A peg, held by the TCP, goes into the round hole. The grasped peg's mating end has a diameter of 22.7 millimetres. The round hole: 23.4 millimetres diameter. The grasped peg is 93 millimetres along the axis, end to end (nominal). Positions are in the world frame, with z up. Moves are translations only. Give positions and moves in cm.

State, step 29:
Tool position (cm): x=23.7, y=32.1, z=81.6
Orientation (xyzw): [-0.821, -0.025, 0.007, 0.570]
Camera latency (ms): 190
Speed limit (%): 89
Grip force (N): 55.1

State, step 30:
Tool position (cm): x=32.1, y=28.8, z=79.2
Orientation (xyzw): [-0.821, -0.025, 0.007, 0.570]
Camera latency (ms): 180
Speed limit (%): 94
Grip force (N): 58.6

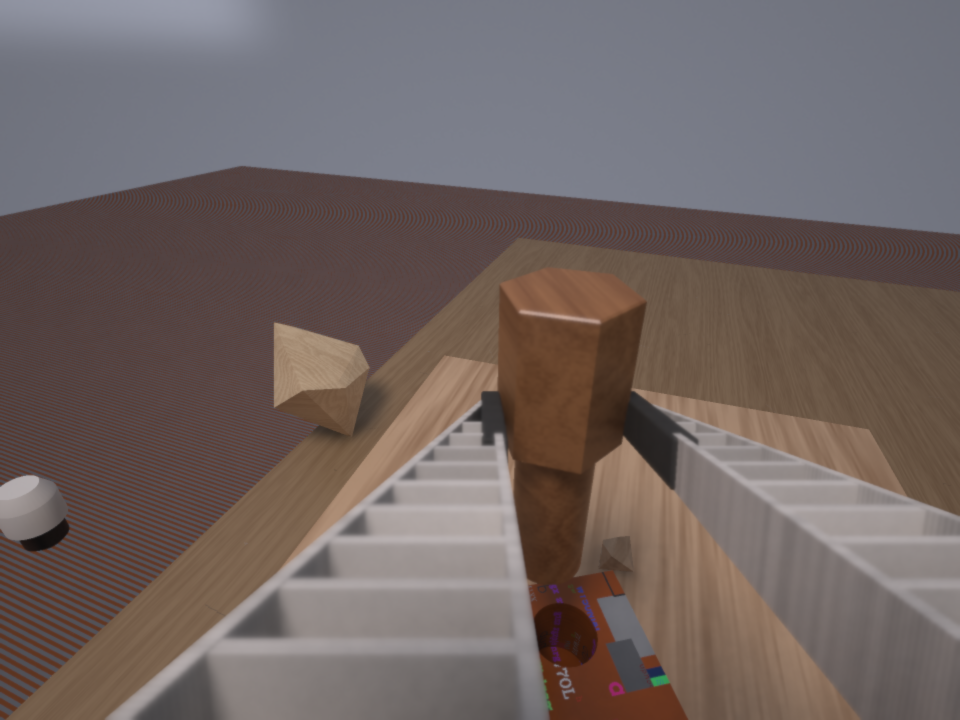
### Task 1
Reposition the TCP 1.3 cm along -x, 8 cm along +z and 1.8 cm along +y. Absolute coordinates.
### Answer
x=30.8, y=30.6, z=87.2
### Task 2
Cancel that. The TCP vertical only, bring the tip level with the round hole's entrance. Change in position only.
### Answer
x=0.0, y=0.0, z=-3.4
